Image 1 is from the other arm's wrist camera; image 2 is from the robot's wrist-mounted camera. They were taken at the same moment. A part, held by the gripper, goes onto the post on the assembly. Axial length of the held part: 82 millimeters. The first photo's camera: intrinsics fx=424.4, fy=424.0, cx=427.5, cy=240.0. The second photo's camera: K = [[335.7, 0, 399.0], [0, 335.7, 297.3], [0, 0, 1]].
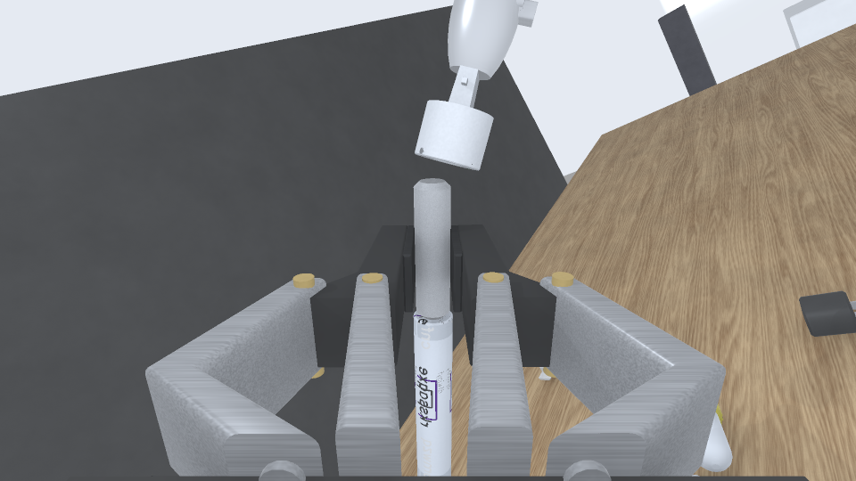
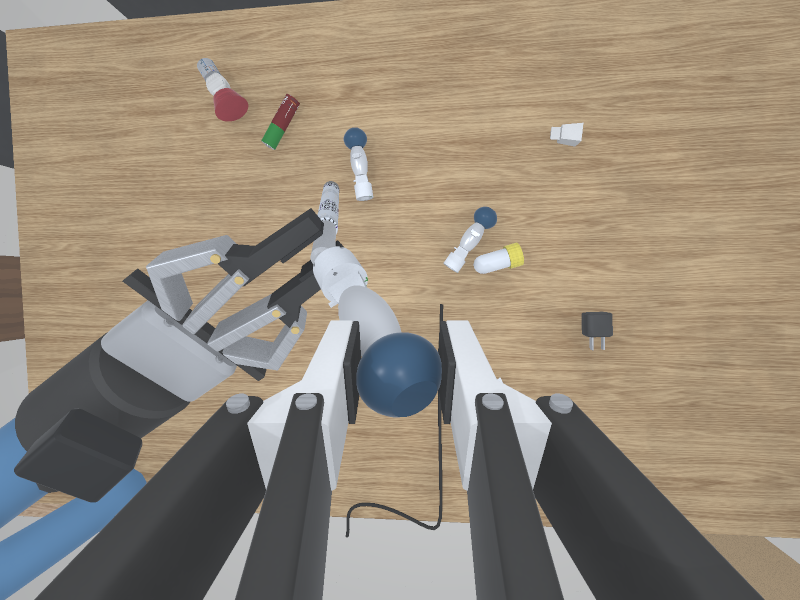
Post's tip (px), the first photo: (432, 180)
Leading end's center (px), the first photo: (446, 162)
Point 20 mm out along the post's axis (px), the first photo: (431, 113)
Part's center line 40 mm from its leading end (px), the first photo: (481, 30)
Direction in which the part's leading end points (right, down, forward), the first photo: [-0.25, 0.96, 0.15]
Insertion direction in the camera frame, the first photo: [0.01, 0.94, 0.34]
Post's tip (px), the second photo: (322, 259)
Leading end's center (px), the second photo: (334, 266)
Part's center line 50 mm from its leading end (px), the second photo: (374, 332)
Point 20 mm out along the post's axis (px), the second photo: (320, 278)
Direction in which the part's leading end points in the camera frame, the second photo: [-0.43, -0.55, 0.72]
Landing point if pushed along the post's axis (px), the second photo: (335, 262)
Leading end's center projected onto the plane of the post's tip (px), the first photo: (446, 178)
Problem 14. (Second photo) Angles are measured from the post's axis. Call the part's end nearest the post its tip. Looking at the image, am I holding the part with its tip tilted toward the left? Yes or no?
Yes
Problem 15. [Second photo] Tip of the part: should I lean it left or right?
Right.
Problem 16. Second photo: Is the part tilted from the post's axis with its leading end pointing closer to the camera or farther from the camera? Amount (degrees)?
Closer, 4°
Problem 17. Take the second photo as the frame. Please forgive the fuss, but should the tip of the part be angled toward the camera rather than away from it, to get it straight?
No
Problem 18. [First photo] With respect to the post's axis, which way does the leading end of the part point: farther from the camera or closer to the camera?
Closer
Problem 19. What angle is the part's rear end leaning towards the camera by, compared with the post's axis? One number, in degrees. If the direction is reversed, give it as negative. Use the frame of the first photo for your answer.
-11
